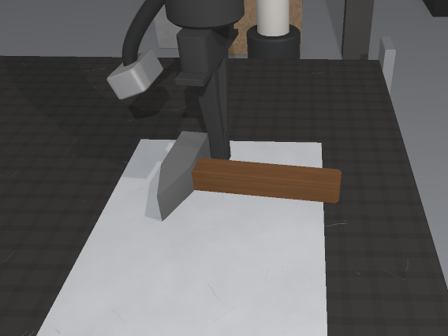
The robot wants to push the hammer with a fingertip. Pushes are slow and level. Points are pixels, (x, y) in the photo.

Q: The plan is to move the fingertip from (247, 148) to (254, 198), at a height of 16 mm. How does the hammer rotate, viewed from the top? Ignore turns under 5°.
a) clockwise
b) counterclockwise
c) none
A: a
